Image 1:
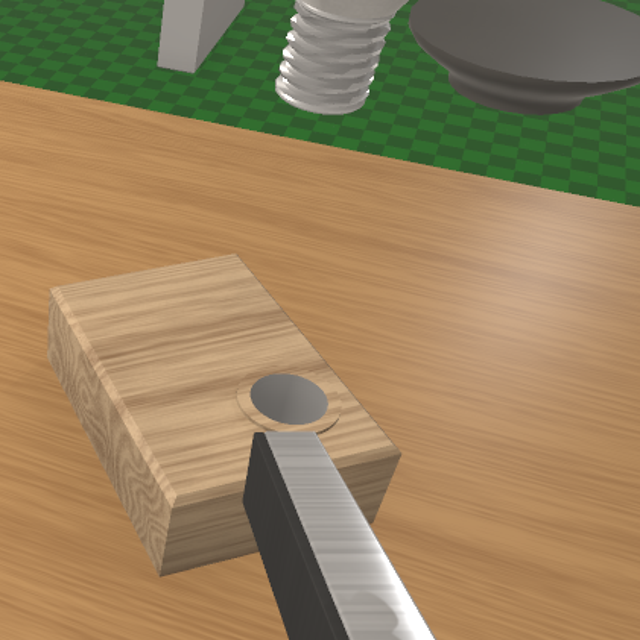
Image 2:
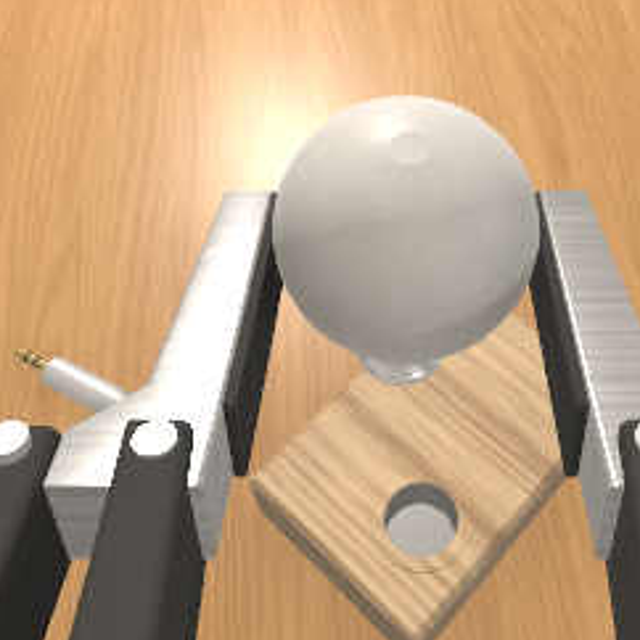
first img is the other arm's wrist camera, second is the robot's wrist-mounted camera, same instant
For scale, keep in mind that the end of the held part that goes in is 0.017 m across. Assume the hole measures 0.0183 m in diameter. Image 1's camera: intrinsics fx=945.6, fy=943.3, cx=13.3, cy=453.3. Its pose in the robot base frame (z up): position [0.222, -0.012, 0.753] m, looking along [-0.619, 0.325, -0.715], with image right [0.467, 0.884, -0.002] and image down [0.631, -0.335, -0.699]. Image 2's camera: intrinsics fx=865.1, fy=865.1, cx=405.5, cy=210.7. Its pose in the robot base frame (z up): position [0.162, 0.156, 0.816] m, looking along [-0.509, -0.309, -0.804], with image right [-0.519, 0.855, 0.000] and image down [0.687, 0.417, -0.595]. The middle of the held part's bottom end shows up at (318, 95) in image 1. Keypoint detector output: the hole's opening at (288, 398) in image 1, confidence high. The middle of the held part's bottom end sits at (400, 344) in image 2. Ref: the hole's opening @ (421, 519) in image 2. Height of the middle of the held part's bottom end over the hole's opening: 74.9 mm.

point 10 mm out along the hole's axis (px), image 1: (297, 366)
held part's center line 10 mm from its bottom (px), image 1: (335, 40)
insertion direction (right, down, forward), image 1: [0.00, 0.70, 0.71]
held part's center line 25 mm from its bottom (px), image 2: (403, 277)
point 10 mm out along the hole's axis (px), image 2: (421, 506)
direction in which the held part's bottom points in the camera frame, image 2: [-0.03, 0.55, 0.83]
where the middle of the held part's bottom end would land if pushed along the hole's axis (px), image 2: (401, 484)
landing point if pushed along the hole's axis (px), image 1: (247, 397)
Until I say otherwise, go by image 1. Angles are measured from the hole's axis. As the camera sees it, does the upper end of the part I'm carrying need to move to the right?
No
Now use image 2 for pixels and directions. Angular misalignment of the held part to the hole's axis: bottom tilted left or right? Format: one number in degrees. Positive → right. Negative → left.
-2
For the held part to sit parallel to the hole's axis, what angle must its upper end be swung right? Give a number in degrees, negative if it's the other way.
-2
